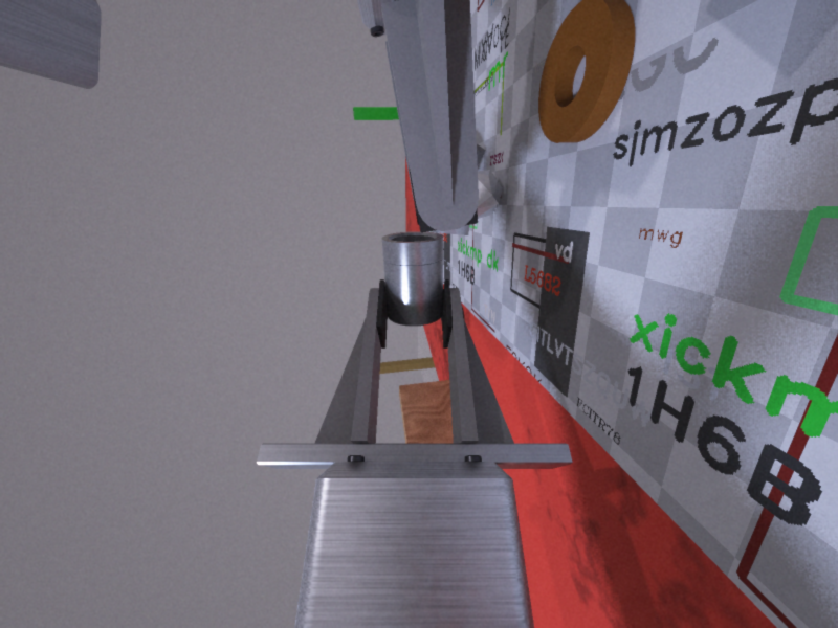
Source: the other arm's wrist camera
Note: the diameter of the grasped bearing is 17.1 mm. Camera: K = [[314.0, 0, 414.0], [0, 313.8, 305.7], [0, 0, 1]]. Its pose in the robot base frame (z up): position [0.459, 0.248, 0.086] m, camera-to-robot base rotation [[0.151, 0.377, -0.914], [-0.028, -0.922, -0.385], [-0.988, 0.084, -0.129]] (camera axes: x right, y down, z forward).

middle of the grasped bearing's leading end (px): (446, 233)
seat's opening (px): (412, 236)
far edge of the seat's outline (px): (413, 233)
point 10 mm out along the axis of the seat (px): (411, 211)
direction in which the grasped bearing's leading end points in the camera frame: [-0.09, 0.96, 0.26]
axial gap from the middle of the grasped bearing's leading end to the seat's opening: 0.0017 m
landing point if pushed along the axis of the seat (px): (446, 237)
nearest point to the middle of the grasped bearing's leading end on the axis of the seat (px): (412, 232)

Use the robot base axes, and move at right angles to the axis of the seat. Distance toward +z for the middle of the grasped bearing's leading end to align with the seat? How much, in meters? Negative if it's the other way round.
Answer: 0.0128

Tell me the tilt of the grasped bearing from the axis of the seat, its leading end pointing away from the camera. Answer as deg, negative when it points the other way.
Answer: -8

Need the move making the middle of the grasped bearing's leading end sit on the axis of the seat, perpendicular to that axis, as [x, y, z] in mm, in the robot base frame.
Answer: [-5.8, 0.0, 12.8]

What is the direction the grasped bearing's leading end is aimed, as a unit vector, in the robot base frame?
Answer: [0.11, -0.98, 0.14]

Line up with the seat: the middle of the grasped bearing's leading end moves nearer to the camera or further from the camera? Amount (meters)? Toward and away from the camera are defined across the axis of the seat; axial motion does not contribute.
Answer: Hard to tell from this view: probably between 0.0030 m nearer and 0.0070 m further. I'd look again from closer, or from another side.

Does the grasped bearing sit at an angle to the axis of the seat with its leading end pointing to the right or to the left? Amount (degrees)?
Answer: 7° left
